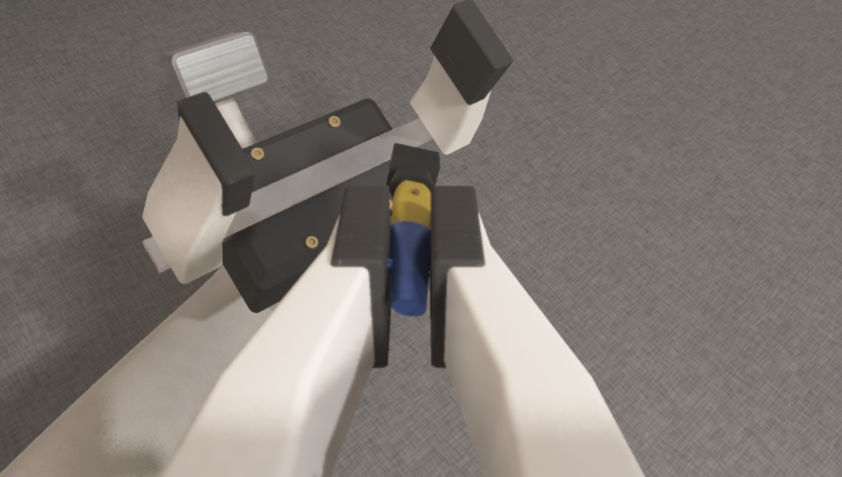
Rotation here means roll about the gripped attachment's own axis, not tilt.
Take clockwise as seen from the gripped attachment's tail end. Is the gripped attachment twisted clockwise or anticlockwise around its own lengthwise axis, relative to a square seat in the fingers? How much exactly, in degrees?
Clockwise, 13°
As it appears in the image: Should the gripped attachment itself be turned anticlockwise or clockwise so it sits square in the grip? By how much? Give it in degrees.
Anticlockwise, 13°
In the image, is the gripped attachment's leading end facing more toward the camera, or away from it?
Away
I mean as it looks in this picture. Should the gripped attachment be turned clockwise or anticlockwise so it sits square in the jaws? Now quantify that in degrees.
Anticlockwise, 13°
